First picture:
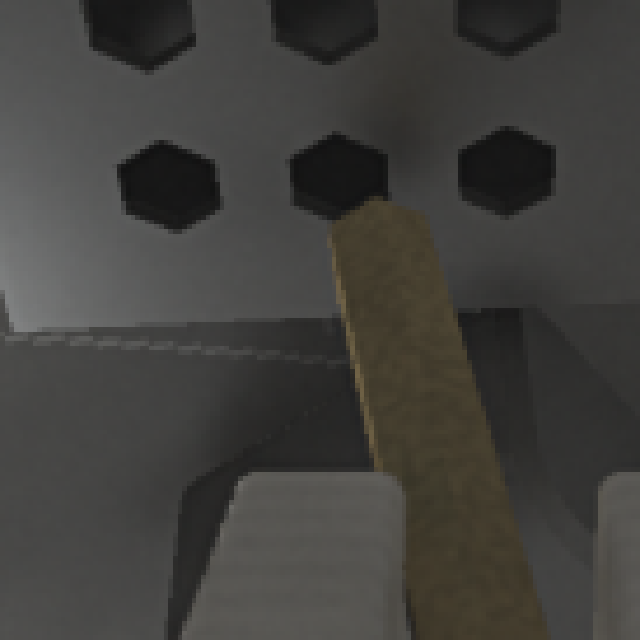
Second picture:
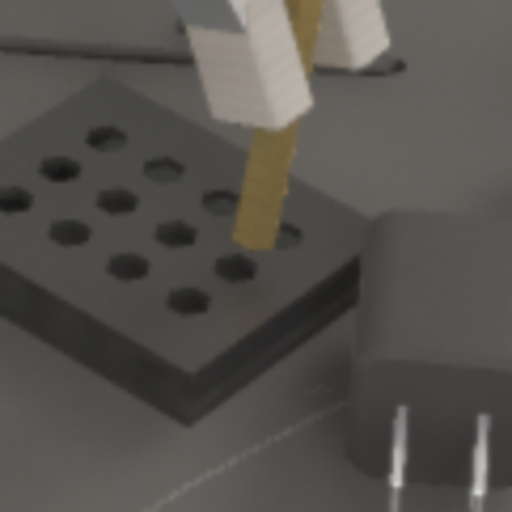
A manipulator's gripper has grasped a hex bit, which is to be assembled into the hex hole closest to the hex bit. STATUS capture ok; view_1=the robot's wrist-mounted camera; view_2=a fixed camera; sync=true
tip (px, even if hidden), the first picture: (377, 238)
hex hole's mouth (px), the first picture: (339, 180)
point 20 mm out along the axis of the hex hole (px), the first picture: (338, 362)
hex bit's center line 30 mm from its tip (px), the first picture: (459, 563)
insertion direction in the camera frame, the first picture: [-0.08, -0.69, 0.72]
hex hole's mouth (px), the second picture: (235, 268)
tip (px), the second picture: (253, 240)
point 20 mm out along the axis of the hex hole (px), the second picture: (241, 172)
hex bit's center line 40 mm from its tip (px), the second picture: (295, 34)
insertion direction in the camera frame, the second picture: [-0.04, 0.81, 0.58]
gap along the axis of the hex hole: 5 mm
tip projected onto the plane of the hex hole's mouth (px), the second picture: (252, 265)
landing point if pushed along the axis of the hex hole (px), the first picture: (376, 195)

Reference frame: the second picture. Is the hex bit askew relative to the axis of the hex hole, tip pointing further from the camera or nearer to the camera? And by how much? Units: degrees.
nearer, 5 degrees

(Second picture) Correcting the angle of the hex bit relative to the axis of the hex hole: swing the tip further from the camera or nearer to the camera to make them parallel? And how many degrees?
further, 5 degrees

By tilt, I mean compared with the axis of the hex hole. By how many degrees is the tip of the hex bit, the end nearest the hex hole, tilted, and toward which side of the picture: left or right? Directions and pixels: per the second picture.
6° to the left

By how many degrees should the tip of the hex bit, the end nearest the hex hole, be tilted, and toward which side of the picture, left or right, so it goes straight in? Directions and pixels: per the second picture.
6° to the right

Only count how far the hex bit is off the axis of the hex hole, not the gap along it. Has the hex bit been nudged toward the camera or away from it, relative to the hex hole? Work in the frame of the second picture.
Away from it

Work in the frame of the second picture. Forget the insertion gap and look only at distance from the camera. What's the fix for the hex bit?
Move it toward the camera.
